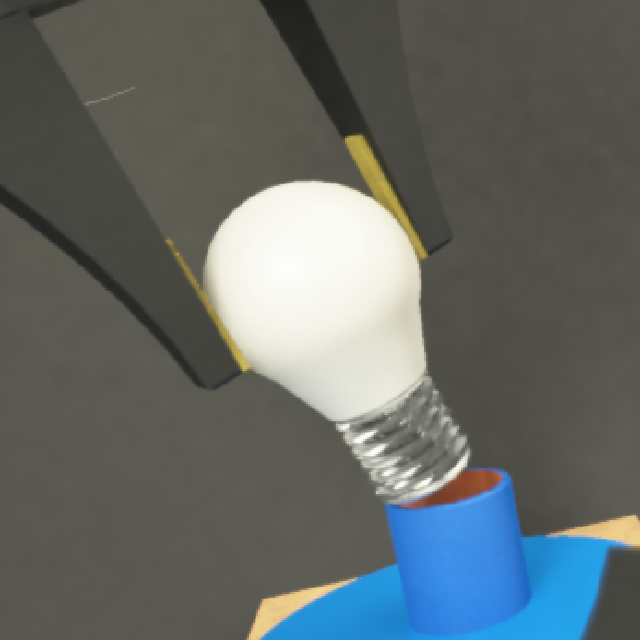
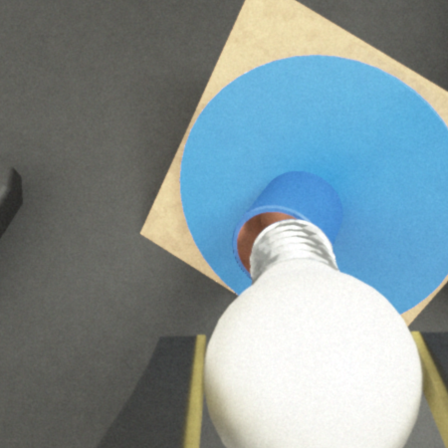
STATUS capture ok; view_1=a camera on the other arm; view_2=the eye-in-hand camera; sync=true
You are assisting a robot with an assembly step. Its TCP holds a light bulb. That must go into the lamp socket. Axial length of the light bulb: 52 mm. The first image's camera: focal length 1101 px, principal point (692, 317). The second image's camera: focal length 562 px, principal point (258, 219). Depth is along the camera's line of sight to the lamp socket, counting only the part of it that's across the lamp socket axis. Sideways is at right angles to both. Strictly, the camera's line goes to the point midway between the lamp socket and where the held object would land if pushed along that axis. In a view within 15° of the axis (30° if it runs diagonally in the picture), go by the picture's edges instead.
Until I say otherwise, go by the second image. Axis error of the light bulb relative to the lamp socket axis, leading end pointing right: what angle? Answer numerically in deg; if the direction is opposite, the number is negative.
-17.3
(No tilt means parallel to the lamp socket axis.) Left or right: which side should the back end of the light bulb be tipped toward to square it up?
Left
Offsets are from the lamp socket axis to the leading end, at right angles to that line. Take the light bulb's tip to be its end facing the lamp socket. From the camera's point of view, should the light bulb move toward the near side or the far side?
Toward the far side.
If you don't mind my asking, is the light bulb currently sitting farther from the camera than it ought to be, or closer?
closer
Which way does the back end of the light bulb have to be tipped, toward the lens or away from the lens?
Away from the lens
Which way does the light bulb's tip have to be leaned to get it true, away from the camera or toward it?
Toward
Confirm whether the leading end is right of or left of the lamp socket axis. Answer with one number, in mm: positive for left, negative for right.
-3
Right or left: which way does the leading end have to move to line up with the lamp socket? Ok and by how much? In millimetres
Left, 3 mm
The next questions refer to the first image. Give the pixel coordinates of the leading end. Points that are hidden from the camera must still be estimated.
(427, 475)
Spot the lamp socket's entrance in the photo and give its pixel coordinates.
(448, 487)
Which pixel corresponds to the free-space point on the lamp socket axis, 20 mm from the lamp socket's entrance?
(425, 372)
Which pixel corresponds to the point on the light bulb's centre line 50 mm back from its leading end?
(267, 204)
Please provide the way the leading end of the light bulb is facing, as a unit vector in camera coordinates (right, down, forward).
[0.39, 0.85, 0.36]
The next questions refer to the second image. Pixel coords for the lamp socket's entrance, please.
(277, 251)
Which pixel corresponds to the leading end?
(291, 254)
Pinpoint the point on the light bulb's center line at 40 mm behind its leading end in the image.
(313, 393)
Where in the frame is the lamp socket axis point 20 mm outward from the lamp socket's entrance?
(247, 301)
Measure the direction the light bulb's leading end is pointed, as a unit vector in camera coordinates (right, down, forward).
[-0.03, -0.43, 0.90]
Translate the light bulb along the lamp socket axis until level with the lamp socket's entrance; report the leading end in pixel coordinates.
(295, 245)
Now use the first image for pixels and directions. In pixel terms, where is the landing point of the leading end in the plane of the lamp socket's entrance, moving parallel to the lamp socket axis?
(432, 497)
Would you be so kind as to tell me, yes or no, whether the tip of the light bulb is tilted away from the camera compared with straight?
Yes
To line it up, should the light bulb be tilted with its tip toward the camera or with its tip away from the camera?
Tilt it 8.3° with its tip toward the camera.
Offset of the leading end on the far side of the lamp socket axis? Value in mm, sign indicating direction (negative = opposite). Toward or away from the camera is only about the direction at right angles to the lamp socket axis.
-3
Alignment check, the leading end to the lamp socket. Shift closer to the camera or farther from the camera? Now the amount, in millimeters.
Farther, 3 mm
